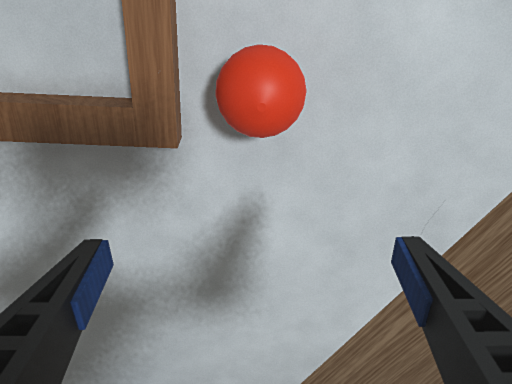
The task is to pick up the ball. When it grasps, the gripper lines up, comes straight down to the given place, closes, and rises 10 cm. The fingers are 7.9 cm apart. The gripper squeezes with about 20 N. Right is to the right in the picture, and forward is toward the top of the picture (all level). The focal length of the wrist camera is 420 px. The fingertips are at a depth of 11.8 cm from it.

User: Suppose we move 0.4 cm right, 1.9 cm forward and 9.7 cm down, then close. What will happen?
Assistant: It's held firmly, and lifts cleanly.

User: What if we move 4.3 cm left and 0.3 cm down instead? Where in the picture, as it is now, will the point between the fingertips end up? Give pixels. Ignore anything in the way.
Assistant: (103, 243)

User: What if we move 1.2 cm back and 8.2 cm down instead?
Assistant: (252, 161)

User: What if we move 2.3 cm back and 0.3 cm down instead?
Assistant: (252, 301)

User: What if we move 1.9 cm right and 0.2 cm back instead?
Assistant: (317, 256)
